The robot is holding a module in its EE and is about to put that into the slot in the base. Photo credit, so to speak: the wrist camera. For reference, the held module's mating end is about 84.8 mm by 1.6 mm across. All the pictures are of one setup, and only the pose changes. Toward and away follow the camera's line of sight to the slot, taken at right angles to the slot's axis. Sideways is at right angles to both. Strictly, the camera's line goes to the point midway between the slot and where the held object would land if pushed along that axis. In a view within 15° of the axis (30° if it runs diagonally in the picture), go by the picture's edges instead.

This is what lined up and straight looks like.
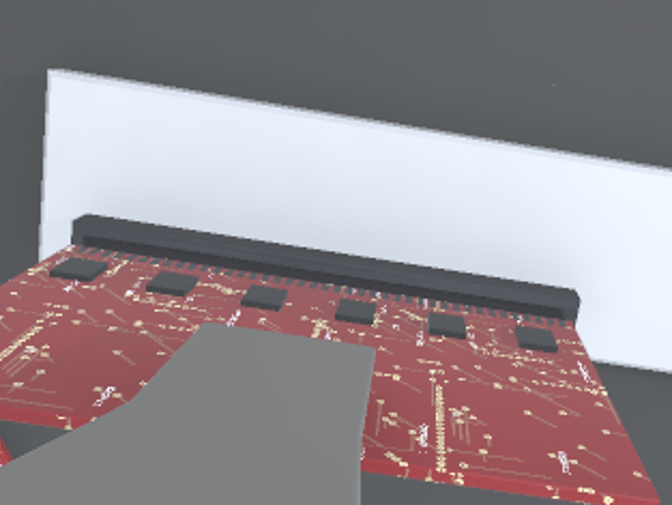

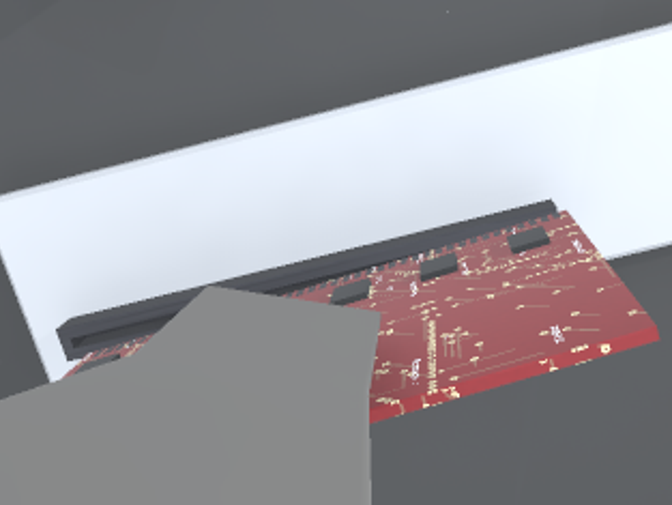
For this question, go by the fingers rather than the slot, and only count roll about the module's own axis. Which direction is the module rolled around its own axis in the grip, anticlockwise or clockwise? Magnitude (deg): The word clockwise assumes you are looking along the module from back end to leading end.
anticlockwise, 26 deg
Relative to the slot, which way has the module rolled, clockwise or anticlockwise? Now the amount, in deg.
anticlockwise, 3 deg
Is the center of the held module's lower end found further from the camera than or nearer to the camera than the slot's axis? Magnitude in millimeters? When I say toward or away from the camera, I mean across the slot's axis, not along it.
nearer, 2 mm
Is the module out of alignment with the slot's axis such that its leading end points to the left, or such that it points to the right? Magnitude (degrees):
0 deg
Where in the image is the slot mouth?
(306, 286)
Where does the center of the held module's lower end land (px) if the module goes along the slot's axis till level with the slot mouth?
(326, 281)

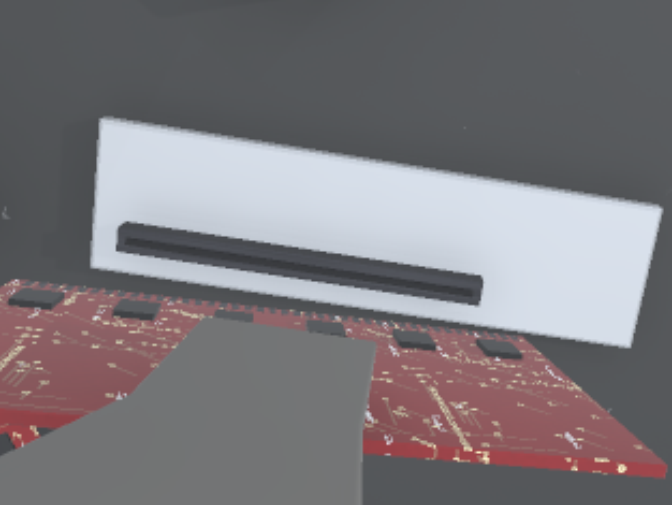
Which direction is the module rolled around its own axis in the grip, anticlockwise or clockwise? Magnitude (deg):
clockwise, 1 deg
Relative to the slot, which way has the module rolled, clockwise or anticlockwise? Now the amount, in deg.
0 deg
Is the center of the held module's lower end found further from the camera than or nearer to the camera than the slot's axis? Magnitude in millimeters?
nearer, 11 mm
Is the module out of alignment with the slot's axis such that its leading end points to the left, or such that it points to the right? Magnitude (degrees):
left, 6 deg
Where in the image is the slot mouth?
(301, 267)
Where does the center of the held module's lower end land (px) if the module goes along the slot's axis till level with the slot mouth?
(322, 228)

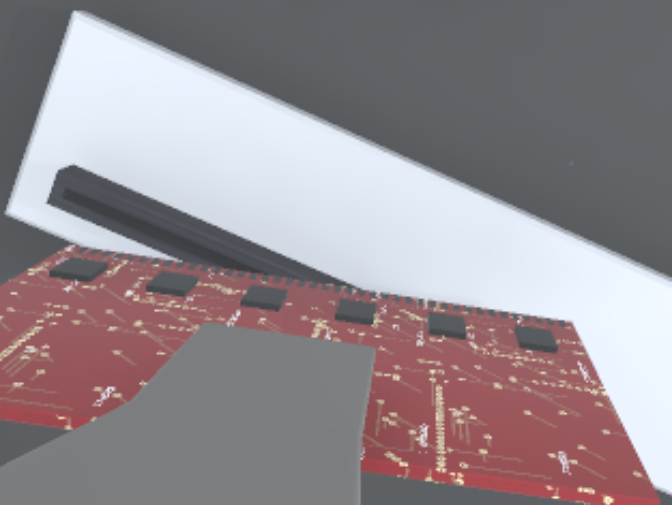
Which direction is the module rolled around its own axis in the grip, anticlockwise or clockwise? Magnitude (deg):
0 deg
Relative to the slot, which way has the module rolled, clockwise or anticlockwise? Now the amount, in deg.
anticlockwise, 15 deg
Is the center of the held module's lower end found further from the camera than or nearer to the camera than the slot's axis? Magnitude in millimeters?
nearer, 3 mm
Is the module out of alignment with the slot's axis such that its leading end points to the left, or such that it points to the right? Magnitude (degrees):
0 deg
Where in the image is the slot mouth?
(302, 294)
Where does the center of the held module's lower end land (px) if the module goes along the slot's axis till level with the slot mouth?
(325, 284)

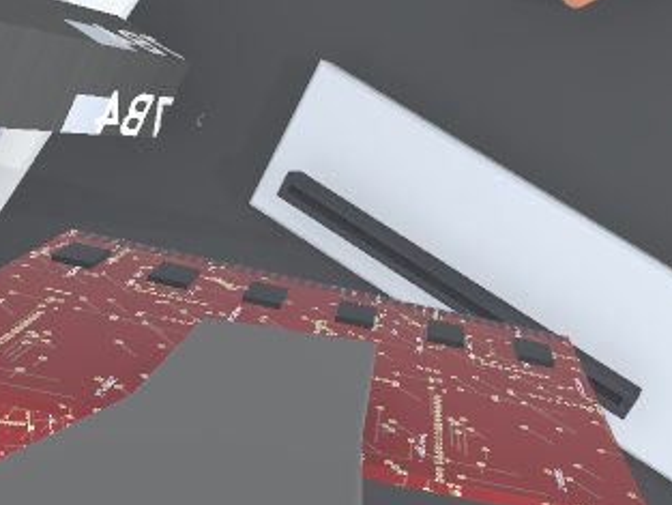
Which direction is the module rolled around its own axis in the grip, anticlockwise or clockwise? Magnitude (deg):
clockwise, 4 deg
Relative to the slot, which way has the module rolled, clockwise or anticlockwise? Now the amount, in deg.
anticlockwise, 16 deg
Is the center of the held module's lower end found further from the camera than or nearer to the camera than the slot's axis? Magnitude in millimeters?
further, 7 mm
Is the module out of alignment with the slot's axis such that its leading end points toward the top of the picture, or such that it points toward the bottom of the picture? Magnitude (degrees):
up, 14 deg
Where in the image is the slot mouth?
(448, 290)
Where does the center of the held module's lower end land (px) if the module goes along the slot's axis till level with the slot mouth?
(407, 263)

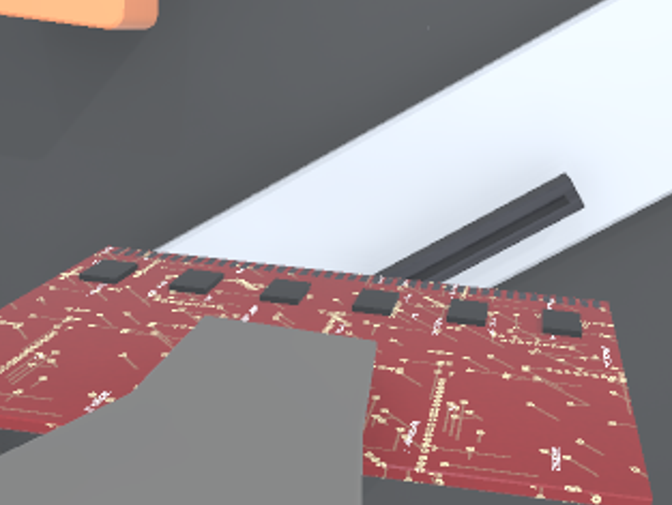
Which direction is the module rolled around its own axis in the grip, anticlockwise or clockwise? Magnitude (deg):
anticlockwise, 4 deg
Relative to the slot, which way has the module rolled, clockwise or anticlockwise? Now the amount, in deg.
clockwise, 33 deg
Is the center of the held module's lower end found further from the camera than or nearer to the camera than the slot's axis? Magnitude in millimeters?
nearer, 9 mm
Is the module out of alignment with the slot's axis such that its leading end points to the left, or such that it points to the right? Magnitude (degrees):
right, 6 deg
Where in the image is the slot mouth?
(363, 306)
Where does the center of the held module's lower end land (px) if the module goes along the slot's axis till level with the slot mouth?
(359, 255)
